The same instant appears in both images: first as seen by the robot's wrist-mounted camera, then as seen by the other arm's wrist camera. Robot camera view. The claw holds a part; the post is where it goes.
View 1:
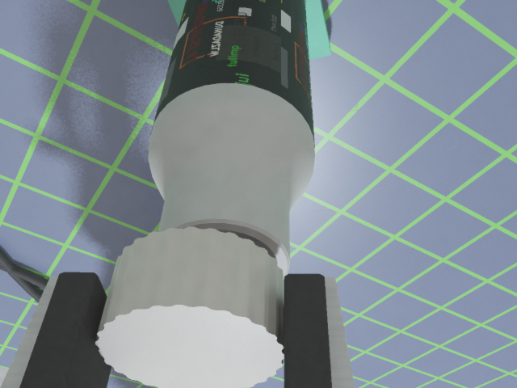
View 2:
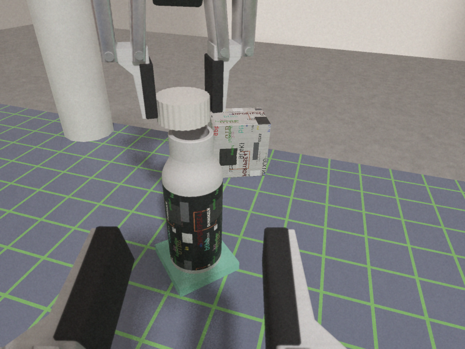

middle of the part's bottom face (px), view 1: x=200, y=280
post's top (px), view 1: x=221, y=265
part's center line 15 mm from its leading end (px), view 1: x=191, y=350
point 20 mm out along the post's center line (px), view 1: x=213, y=352
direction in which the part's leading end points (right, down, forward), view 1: [0.03, -0.72, 0.70]
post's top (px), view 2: x=190, y=131
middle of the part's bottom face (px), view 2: x=183, y=119
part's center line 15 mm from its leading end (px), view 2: x=182, y=96
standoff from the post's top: 7.0 mm
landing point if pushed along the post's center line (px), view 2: x=184, y=129
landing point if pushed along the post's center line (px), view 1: x=204, y=252
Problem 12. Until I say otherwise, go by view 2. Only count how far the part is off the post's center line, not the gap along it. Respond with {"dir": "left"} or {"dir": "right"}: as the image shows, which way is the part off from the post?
{"dir": "left"}
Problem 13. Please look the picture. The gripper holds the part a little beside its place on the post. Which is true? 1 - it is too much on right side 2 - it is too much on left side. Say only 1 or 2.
2
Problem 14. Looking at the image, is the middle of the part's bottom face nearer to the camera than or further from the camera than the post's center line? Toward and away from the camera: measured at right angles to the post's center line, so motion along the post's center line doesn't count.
further
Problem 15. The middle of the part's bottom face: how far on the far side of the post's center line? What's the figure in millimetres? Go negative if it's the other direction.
+3.8
